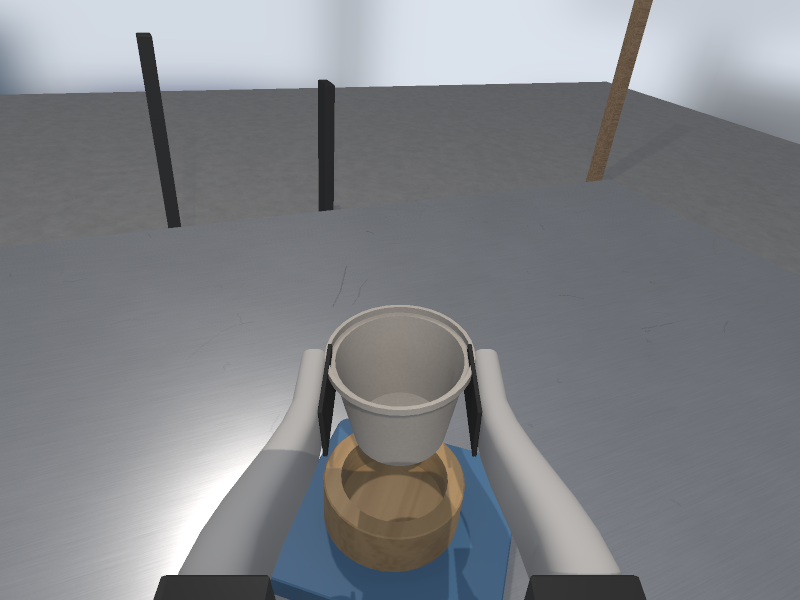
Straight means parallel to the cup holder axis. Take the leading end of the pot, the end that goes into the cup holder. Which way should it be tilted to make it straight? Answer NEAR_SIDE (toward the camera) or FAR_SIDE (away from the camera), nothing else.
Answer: NEAR_SIDE
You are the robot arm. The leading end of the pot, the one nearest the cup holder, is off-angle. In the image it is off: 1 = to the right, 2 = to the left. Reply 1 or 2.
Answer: 1
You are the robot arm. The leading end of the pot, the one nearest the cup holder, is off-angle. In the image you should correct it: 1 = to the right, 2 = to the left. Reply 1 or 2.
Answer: 2
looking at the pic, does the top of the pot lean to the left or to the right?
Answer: left
